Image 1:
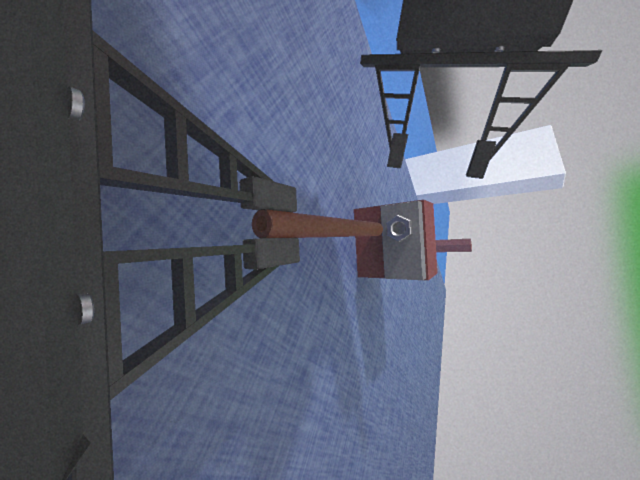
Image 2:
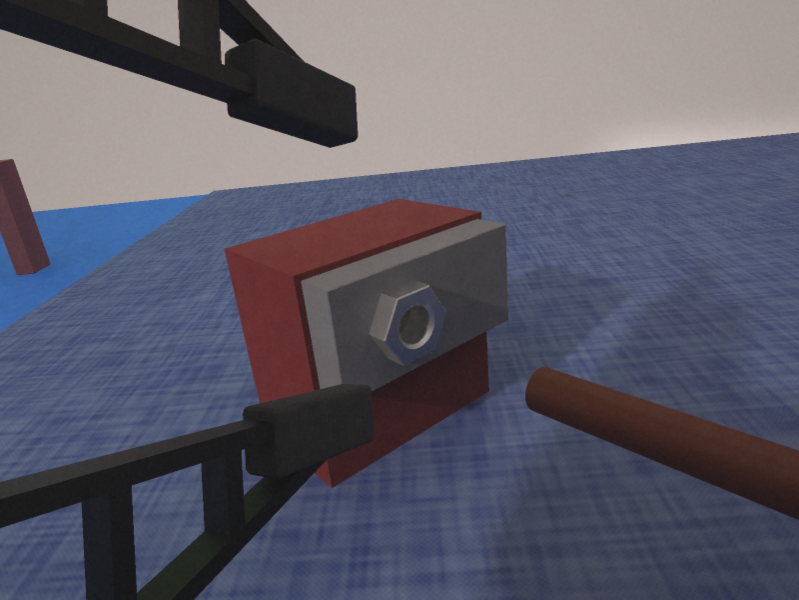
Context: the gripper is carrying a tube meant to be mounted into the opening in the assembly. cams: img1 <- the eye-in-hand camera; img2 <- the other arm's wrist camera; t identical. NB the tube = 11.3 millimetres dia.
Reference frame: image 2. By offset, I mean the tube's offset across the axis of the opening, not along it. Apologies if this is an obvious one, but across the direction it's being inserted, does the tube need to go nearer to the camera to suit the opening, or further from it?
nearer
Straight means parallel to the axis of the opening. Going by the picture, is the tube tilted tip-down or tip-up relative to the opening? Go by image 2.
tip-down
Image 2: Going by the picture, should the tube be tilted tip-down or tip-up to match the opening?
tip-up
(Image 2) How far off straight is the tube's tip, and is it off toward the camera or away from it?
3°, away from the camera
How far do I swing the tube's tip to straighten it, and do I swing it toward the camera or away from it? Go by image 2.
3°, toward the camera
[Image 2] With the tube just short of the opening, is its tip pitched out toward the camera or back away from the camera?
Back away from the camera
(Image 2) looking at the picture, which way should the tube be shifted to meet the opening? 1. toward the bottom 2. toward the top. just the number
2
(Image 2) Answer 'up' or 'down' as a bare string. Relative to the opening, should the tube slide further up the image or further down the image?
up
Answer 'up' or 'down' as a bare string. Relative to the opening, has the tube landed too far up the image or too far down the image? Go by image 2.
down
